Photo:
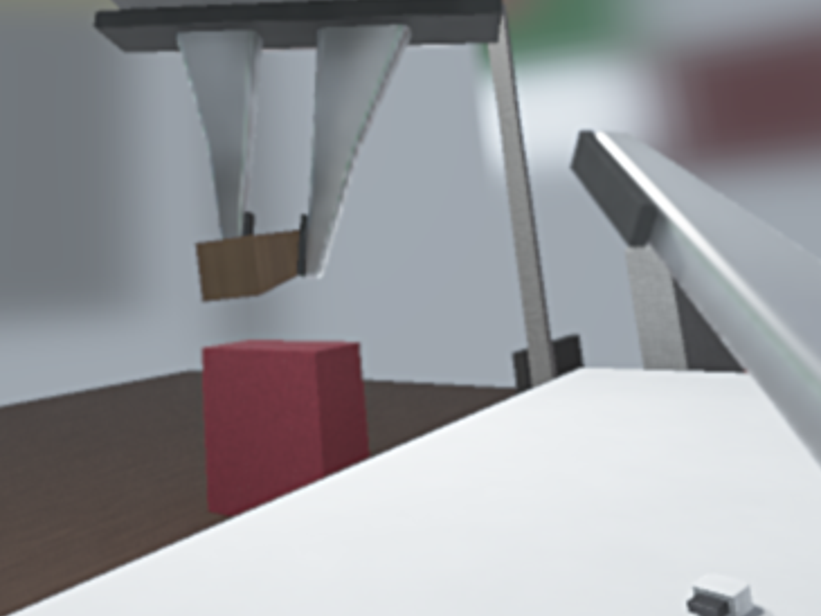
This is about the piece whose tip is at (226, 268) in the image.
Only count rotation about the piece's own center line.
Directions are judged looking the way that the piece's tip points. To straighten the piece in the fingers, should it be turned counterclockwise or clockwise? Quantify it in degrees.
counterclockwise, 10 degrees
